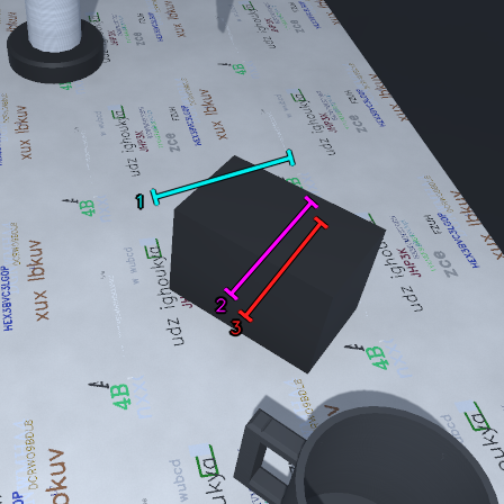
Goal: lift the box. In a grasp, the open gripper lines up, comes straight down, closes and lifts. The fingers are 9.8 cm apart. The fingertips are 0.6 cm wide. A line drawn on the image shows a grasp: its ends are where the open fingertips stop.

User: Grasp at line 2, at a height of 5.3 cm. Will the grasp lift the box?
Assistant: Yes
